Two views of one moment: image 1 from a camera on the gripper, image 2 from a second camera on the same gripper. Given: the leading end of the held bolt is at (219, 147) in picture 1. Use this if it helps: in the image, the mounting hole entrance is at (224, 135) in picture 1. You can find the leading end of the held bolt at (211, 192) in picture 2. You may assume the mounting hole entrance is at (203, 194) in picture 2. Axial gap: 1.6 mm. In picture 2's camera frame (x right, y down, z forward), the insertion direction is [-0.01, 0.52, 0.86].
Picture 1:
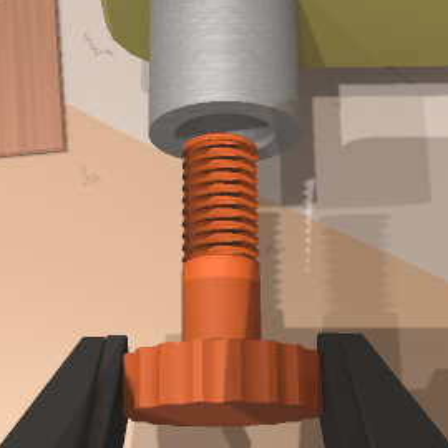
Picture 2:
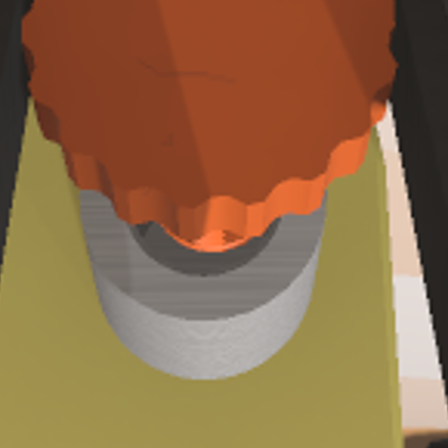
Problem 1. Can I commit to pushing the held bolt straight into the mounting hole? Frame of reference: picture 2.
Not yet. Shift the held bolt 0.05 cm left. Then push it straight in.
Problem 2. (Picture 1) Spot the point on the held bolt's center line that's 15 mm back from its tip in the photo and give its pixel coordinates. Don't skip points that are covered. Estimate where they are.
(221, 287)
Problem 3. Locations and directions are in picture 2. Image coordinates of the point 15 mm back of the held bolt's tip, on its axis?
(211, 109)
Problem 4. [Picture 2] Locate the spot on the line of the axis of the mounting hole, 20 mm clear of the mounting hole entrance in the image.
(201, 80)
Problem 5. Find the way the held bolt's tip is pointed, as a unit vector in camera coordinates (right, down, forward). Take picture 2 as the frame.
[0.00, 0.52, 0.86]
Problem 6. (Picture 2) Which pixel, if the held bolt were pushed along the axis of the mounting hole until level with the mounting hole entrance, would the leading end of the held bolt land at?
(211, 199)
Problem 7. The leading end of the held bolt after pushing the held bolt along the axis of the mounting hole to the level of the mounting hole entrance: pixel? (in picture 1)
(219, 133)
